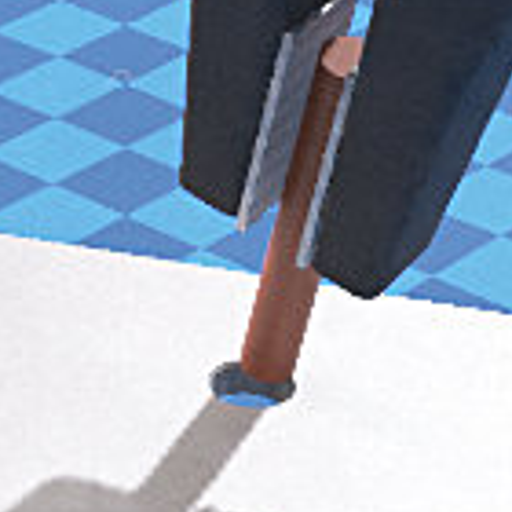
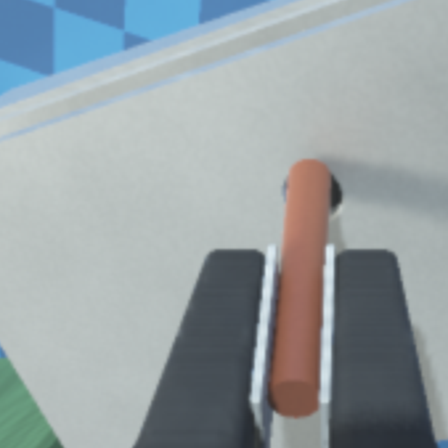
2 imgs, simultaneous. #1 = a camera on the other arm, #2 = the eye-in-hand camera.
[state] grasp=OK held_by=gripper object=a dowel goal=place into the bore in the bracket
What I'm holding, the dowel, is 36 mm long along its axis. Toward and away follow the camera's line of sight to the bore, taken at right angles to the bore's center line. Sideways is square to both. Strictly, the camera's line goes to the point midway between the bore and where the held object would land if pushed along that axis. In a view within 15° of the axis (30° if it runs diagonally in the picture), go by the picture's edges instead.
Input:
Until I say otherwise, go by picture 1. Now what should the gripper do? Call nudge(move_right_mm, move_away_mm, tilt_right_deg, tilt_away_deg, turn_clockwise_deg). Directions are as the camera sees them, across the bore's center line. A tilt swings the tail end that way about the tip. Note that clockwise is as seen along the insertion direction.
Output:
nudge(-1.2, -2.6, -6, 14, 0)
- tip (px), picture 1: (267, 361)
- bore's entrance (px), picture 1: (251, 383)
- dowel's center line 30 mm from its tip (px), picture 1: (335, 115)
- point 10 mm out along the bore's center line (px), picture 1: (261, 286)
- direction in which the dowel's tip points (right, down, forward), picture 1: [-0.21, 0.64, 0.74]
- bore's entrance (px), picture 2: (313, 195)
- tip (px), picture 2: (309, 176)
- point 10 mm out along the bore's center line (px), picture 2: (290, 232)
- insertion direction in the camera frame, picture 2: [0.22, -0.49, 0.84]
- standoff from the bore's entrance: 0.9 mm
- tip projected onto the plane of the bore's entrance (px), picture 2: (311, 173)
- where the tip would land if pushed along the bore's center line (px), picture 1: (266, 369)
